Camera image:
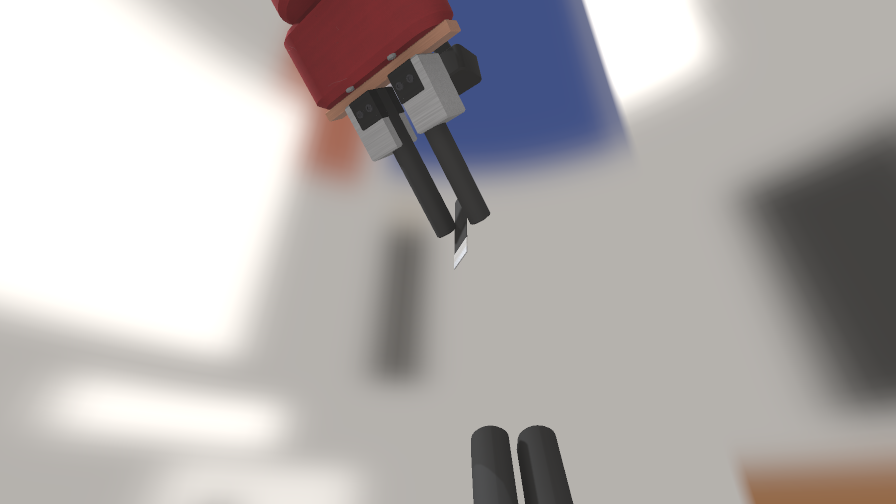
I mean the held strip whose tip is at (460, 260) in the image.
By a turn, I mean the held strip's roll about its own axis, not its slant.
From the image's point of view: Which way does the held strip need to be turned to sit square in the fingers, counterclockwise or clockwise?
clockwise

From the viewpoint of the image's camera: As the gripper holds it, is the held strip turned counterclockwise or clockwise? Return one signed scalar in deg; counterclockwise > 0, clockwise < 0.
31.1

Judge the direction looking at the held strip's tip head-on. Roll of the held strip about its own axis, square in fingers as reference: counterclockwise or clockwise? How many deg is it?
counterclockwise, 31.1 degrees

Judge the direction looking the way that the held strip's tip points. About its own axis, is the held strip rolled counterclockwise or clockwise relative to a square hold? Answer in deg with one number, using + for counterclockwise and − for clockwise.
-31.1
